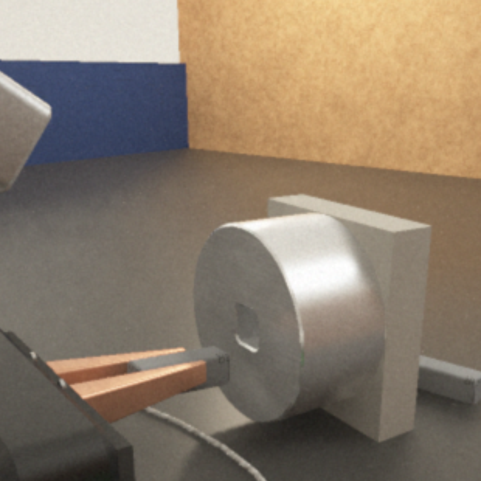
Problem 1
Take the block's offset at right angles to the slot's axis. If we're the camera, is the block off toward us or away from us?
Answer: away from us
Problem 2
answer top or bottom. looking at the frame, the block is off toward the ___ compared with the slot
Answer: bottom
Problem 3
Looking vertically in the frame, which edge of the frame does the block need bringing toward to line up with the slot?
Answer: The top edge
